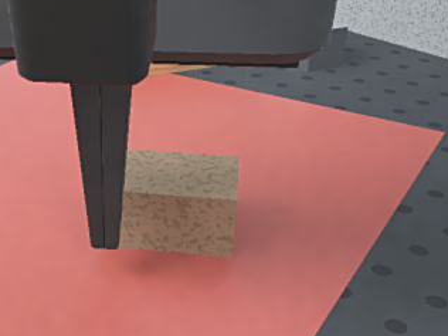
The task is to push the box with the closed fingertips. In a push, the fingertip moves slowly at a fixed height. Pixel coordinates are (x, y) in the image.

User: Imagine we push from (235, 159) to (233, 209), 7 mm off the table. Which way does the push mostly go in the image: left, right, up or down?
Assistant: down

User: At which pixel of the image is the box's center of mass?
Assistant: (170, 200)

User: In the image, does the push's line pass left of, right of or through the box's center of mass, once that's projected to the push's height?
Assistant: Right of it

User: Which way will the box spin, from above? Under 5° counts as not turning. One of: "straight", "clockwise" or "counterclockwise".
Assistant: clockwise
